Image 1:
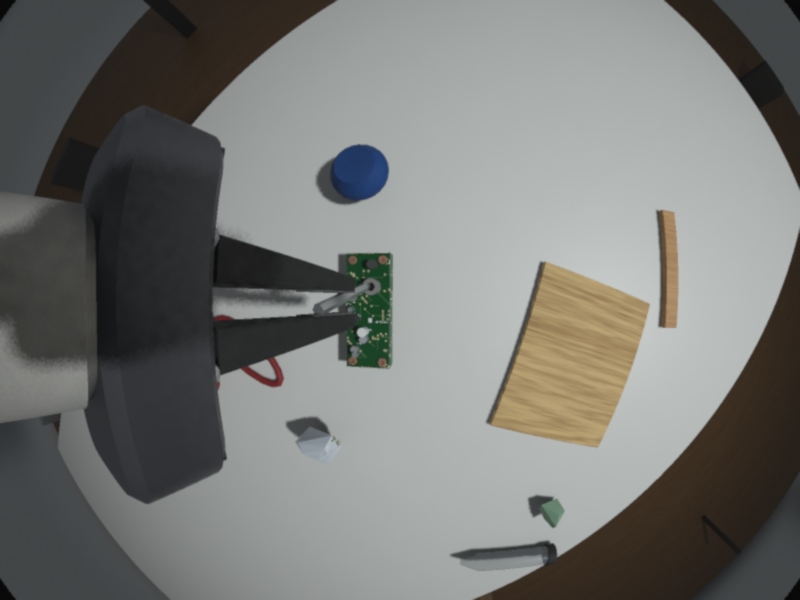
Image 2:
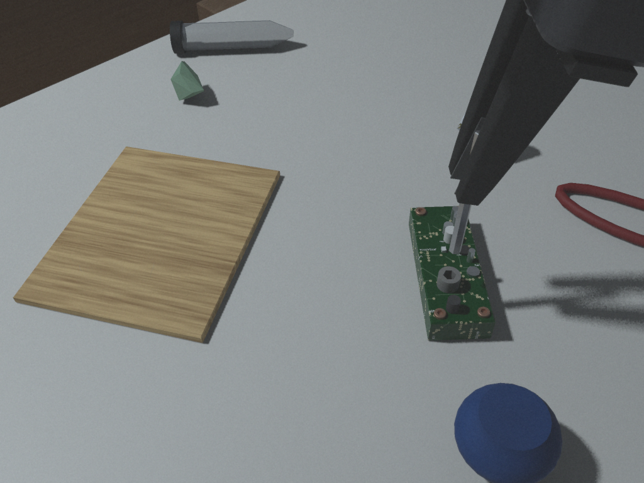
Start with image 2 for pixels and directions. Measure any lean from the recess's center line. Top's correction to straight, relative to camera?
10° toward the camera.

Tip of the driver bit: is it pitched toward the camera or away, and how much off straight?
Toward, 10°

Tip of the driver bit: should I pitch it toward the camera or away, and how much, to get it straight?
Away, 10°
